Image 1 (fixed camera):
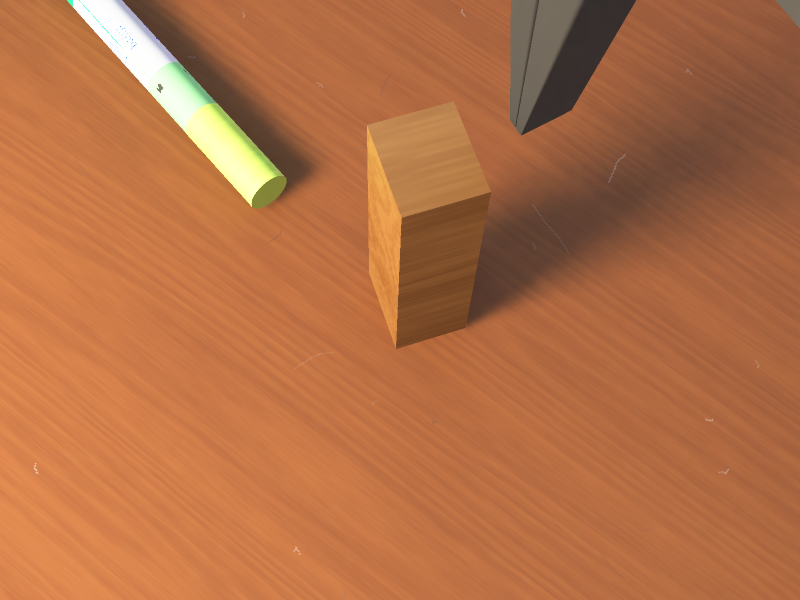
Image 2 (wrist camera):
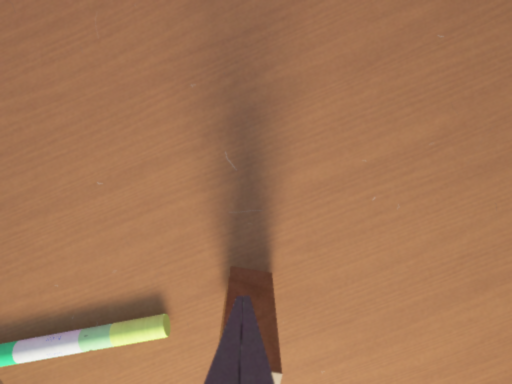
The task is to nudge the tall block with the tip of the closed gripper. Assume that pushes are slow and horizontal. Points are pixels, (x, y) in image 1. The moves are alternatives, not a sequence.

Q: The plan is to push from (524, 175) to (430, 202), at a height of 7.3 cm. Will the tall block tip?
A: Yes

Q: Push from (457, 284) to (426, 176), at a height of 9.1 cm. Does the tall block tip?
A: Yes.
